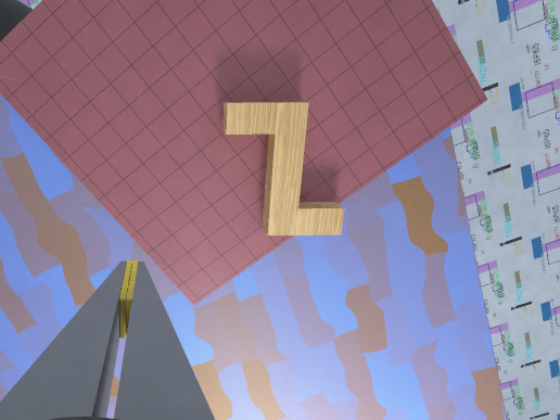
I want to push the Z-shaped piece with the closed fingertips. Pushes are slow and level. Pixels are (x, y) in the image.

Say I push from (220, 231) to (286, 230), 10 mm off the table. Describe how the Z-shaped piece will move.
It slides, and turns counterclockwise by about 15° (seen from above).
